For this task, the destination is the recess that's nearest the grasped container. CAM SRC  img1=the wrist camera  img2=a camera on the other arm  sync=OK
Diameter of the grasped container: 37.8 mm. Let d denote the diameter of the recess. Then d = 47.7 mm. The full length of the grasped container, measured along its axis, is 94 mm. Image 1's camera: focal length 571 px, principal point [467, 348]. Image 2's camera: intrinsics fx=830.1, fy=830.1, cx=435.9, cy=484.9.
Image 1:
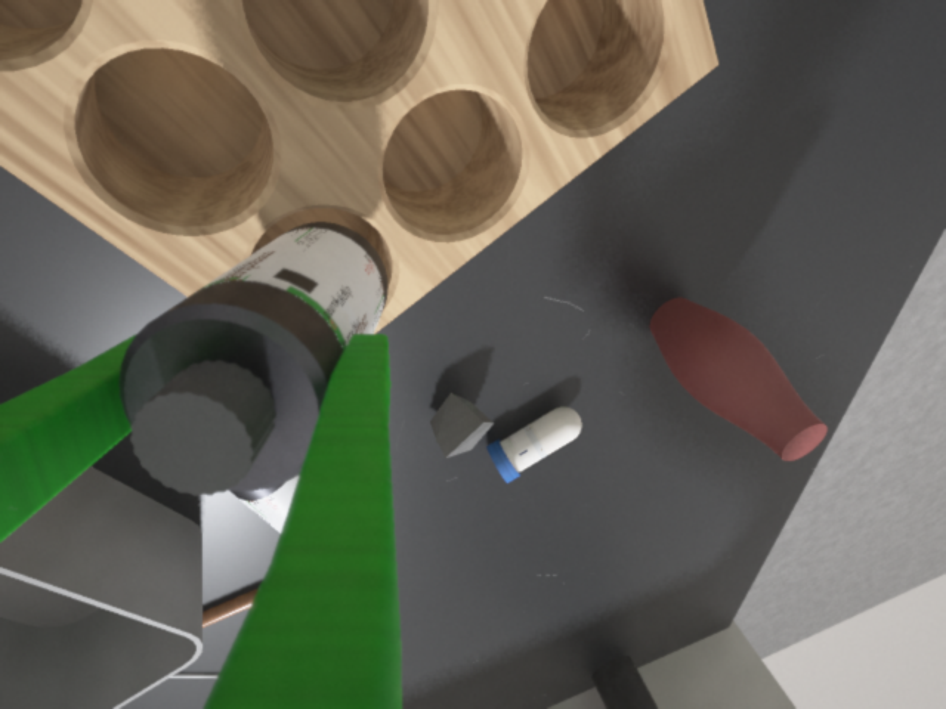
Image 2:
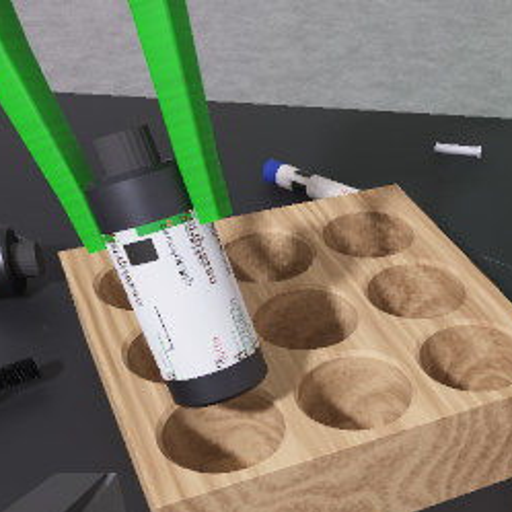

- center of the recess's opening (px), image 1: [324, 277]
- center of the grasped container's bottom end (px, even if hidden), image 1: [328, 282]
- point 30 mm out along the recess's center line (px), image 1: [340, 329]
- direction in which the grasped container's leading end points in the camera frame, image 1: [0.00, -0.38, 0.92]
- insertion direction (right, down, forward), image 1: [-0.34, -0.60, 0.73]
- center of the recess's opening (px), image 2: [223, 426]
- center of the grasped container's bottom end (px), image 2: [223, 389]
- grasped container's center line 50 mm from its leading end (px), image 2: [172, 262]
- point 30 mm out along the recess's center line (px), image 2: [211, 365]
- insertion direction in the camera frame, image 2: [-0.05, 0.69, 0.73]
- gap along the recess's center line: 1.35 cm
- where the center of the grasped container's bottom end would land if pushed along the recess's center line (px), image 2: [228, 415]
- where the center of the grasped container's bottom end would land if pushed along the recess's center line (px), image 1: [321, 260]

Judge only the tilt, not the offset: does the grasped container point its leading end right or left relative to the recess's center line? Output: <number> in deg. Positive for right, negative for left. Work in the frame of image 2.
11

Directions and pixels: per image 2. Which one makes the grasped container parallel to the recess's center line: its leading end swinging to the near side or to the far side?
far side

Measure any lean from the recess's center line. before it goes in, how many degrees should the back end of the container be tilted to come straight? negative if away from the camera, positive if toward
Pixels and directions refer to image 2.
+24°

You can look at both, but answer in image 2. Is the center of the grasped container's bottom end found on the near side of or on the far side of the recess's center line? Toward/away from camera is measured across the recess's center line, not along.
far side

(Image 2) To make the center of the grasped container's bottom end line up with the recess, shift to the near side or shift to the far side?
near side
